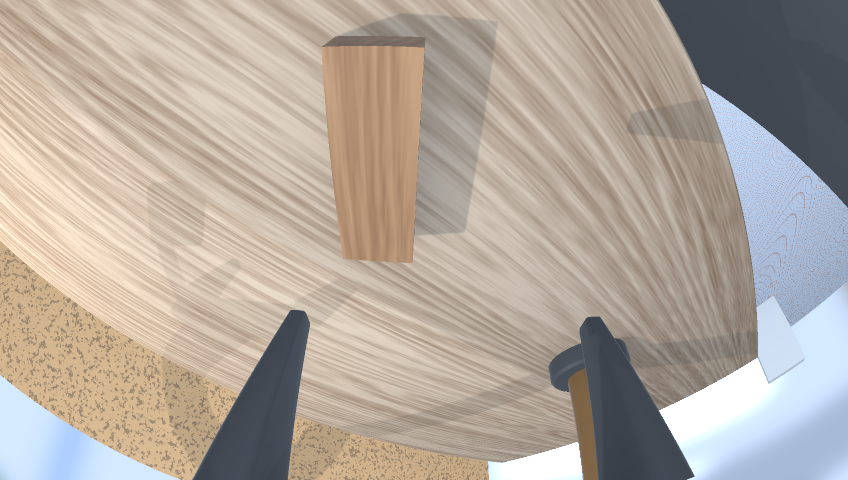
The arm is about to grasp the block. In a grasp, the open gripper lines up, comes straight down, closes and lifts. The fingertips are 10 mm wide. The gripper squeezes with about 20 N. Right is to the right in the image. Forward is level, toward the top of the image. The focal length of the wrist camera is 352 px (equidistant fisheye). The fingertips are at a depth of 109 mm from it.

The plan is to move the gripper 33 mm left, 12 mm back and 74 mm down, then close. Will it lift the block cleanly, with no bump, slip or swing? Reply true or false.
false

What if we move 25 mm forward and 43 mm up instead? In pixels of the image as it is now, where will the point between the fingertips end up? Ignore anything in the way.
[461, 435]

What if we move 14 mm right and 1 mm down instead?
[494, 322]

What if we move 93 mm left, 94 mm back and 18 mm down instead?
[281, 376]

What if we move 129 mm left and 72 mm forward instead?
[42, 152]

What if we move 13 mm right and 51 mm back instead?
[472, 387]

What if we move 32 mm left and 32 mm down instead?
[363, 251]

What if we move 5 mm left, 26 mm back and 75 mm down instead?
[431, 228]

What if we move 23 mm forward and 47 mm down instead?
[448, 180]
